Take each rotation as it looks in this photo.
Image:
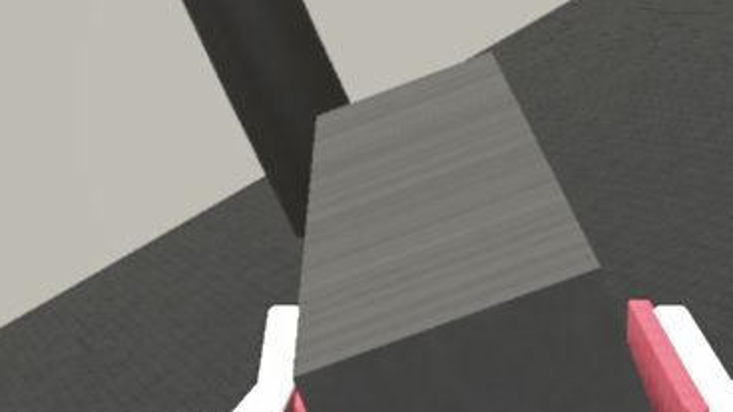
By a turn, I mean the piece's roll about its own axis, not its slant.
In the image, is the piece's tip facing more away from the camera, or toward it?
away

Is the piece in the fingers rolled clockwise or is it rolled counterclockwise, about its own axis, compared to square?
counterclockwise
